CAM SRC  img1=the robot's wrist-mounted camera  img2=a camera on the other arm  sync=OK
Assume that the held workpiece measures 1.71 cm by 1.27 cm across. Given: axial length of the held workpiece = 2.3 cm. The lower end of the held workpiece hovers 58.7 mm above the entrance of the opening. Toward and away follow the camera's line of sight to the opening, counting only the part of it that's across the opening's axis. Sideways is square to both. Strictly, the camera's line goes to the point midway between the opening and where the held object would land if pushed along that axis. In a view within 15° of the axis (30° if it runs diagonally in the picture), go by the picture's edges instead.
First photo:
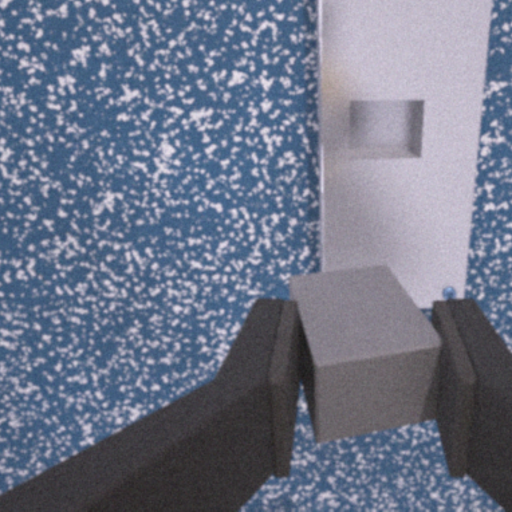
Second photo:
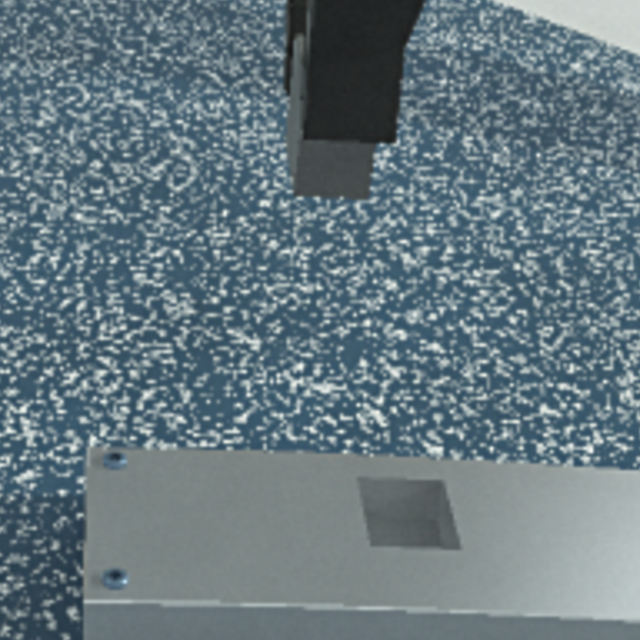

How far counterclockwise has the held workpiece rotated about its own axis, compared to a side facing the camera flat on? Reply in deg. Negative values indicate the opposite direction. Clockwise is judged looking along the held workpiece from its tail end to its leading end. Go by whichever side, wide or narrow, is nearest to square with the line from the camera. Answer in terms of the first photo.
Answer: -21
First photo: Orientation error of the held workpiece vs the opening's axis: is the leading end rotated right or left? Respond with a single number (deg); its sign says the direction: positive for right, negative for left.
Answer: -7
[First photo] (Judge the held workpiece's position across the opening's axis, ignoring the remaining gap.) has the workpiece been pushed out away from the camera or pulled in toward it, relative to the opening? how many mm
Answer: pushed out away from the camera, 7.7 mm
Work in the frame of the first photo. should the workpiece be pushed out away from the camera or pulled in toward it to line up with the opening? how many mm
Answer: pulled in toward the camera, 7.7 mm
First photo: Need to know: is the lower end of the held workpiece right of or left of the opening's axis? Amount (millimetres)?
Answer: 26.1 mm left
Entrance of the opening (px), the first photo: (386, 130)
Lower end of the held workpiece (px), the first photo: (338, 302)
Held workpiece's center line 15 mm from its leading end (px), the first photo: (363, 356)
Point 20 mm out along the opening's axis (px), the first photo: (403, 145)
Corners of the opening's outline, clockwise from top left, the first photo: (349, 100), (424, 99), (421, 157), (349, 159)
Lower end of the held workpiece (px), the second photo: (325, 172)
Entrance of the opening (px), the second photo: (408, 512)
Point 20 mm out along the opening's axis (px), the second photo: (422, 423)
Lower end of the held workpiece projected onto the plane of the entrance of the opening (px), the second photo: (299, 447)
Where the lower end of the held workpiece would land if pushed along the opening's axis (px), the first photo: (317, 193)
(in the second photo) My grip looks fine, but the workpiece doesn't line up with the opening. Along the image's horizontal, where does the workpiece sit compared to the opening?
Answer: To the left of it.
